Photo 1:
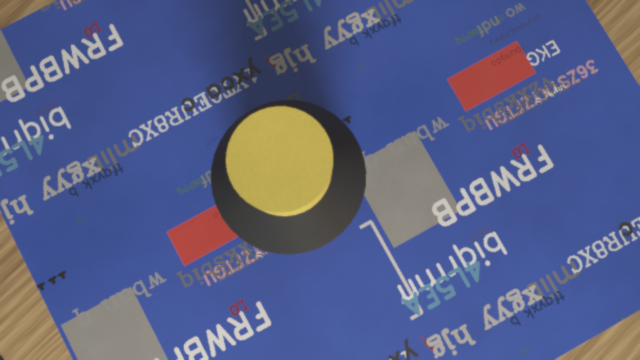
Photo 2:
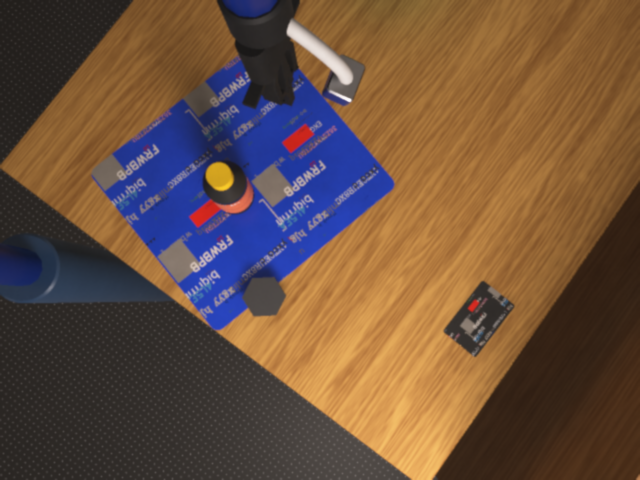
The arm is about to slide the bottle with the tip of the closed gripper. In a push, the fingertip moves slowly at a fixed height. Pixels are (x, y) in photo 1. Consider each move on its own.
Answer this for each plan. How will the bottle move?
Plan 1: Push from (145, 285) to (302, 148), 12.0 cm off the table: It starts to tip over.
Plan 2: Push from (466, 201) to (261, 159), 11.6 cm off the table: It starts to tip over.
